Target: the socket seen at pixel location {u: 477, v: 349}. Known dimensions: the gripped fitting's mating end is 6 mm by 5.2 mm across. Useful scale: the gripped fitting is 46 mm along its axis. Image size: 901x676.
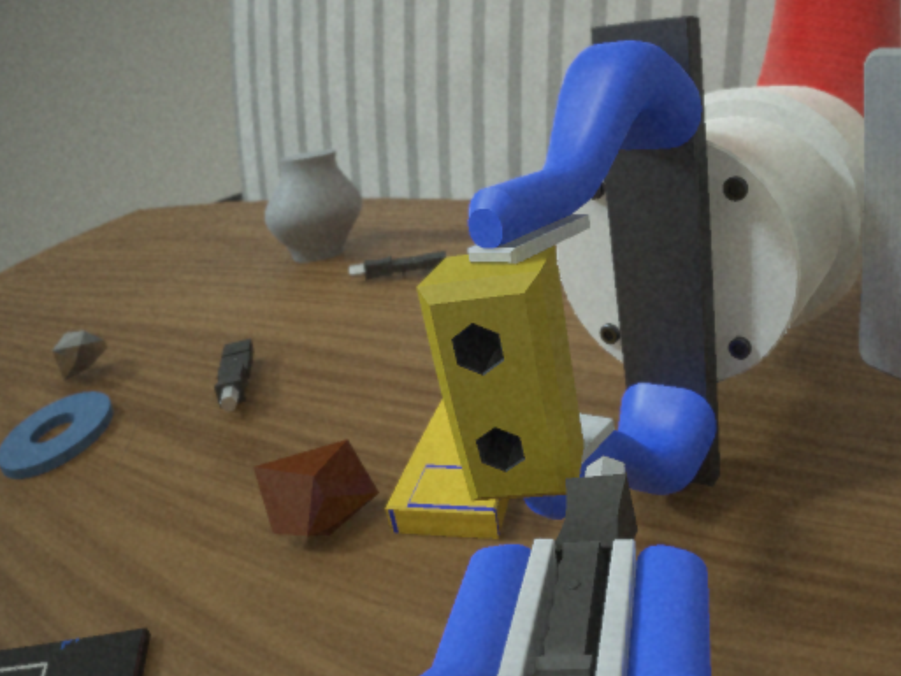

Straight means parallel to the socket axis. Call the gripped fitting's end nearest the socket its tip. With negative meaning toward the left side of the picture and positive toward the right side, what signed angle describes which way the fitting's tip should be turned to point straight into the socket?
-1.8°

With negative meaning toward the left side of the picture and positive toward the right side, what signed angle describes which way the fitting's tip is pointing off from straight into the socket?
+1.8°

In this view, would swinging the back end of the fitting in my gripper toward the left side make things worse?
Yes

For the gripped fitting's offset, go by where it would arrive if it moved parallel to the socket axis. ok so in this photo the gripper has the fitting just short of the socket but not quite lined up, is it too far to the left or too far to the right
too far to the right

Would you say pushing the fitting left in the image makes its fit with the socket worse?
No

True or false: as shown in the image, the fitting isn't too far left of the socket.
True

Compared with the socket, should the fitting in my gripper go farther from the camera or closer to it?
It should go closer to the camera.

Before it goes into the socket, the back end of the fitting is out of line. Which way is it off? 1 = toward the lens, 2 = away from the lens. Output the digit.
2

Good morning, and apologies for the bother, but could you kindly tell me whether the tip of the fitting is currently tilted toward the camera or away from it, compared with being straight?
Toward

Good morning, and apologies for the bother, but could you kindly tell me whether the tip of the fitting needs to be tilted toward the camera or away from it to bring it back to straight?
Away
